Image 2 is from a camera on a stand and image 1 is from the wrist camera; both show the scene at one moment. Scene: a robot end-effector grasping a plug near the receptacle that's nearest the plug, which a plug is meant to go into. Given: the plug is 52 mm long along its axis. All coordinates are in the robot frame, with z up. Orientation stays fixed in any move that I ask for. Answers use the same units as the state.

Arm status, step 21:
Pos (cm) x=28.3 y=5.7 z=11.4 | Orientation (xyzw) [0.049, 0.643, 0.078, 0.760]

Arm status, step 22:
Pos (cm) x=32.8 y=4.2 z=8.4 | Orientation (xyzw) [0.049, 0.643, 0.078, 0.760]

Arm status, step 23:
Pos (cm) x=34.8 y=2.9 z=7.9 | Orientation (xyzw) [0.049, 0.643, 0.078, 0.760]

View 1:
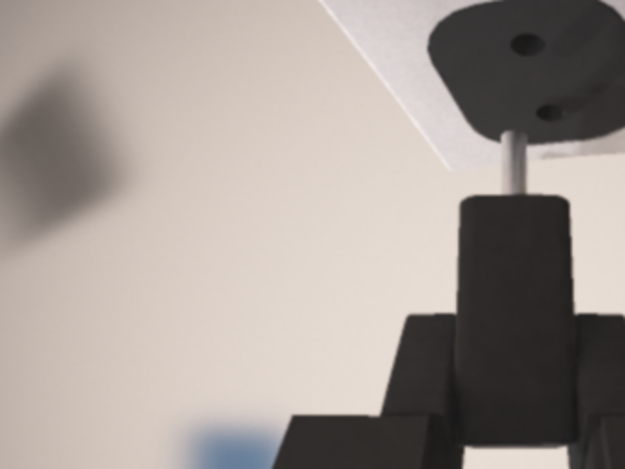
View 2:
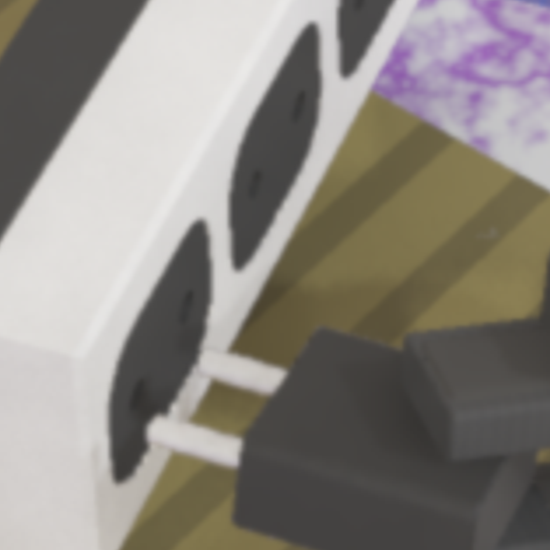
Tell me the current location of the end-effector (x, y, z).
x=34.8 y=2.9 z=7.9
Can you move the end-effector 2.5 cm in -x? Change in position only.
x=-2.5 y=0.0 z=0.0
